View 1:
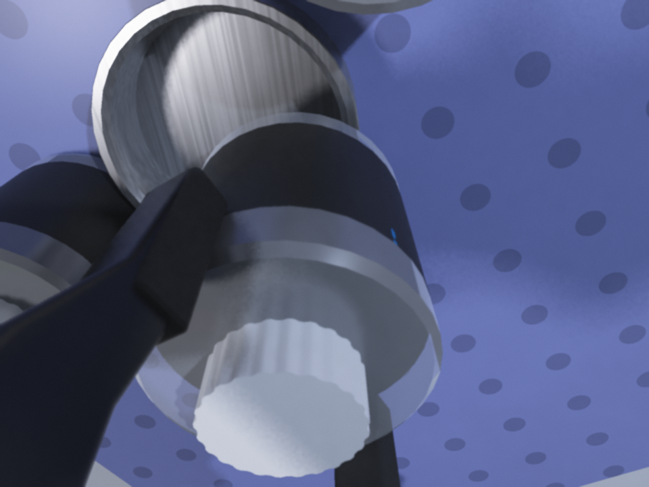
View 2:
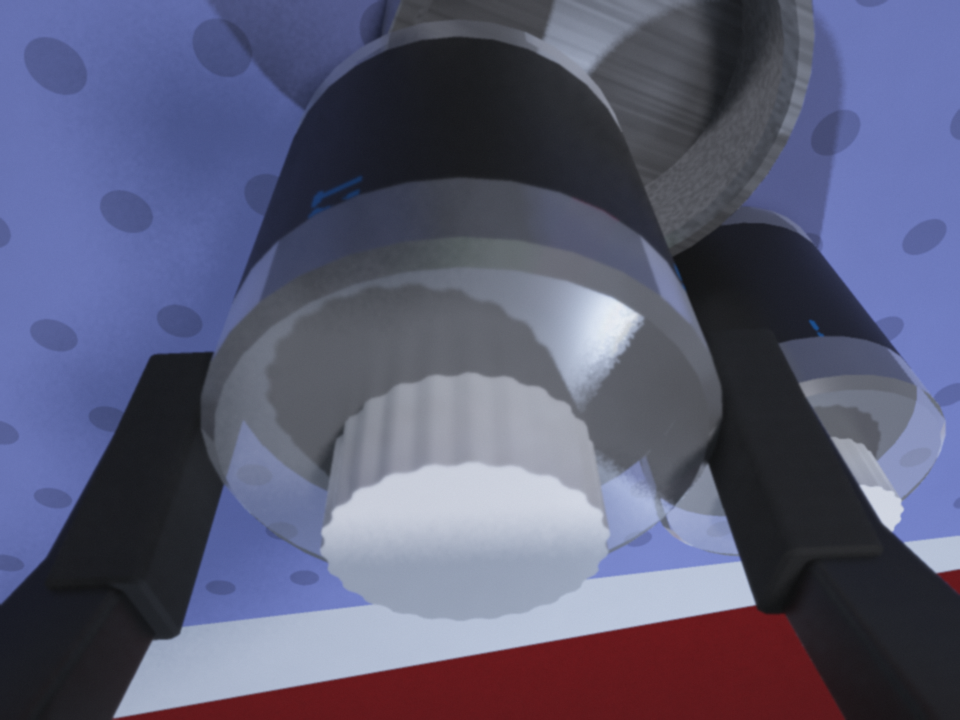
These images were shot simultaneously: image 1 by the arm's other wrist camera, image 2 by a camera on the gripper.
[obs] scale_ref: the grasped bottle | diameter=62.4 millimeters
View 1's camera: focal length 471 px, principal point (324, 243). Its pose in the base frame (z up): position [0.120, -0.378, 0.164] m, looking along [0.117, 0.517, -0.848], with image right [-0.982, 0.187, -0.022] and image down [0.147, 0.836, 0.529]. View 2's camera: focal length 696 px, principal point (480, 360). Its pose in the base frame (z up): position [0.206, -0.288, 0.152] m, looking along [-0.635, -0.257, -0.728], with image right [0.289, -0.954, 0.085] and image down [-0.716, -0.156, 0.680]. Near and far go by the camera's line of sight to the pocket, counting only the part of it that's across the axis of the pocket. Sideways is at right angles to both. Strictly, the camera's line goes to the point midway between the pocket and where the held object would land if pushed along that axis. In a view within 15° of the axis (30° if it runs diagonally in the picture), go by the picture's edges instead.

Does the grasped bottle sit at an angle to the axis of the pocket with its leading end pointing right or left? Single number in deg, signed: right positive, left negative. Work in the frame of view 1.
-2
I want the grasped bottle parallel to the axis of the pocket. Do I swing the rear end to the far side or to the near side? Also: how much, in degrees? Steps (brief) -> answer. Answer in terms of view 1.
Leading end at (298, 207)
50 mm back along its center line: (290, 320)
If it were straight, that would be at (283, 312)
The difference has a component of 6.3 px to the far side
At about 3.47 px/mm, that's 6.3 / 3.47 = 1.8 mm
Its rear end leans asin(1.8 / 50) = 2° that way, so its leading end points to the near side
Answer: 2° to the near side
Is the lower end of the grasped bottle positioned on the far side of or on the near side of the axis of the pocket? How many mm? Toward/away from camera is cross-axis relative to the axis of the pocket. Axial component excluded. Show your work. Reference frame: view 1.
View 1: leading end at (298, 207), pocket at (226, 142)
View 2: leading end at (460, 190), pocket at (596, 111)
Let g be the gap along the axis, d the offset away from view 1's camera, and s the offset to the right in view 1
s ≈ 27.2 mm
In view 1 it looks 6.0 mm out along the axis: 0.4 g + 0.89 d - 0.21 s = 6.0
In view 2 it looks 0.0 mm out along the axis: 0.46 g - 0.87 d + 0.18 s = 0.0
Solving: g = 7.7 mm, d = 9.7 mm
Answer: 9.7 mm to the far side
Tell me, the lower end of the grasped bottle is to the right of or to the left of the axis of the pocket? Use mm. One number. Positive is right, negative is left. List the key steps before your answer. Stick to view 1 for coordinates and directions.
Leading end at (298, 207), pocket at (226, 142)
Gap along the axis ≈ 7.7 mm
Pushed straight in, it lands at (300, 196)
Its miss has a component of 87.0 px right
Scale that way ≈ 3.2 px/mm
Offset = 87.0 / 3.2 = 27.2 mm
Answer: 27.2
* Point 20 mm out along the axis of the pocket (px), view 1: (212, 167)
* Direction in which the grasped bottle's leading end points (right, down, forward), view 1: [-0.01, -0.57, 0.82]
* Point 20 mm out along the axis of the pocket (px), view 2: (621, 161)
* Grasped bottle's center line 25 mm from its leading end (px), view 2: (461, 268)
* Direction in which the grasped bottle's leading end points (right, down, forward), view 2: [-0.03, -0.68, 0.73]
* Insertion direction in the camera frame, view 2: [-0.09, -0.68, 0.73]
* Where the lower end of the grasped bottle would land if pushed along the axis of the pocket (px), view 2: (457, 171)
